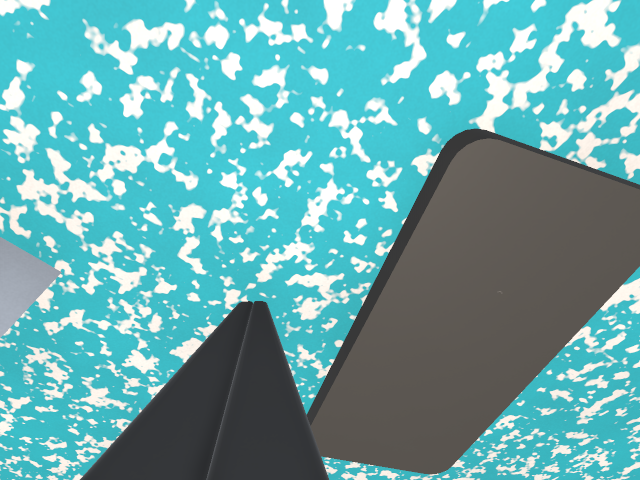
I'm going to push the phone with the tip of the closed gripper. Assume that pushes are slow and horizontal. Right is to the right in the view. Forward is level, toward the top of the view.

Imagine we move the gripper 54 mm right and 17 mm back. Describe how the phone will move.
It slides along with almost no turn.

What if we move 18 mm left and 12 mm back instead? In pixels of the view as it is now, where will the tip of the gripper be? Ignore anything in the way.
(204, 331)
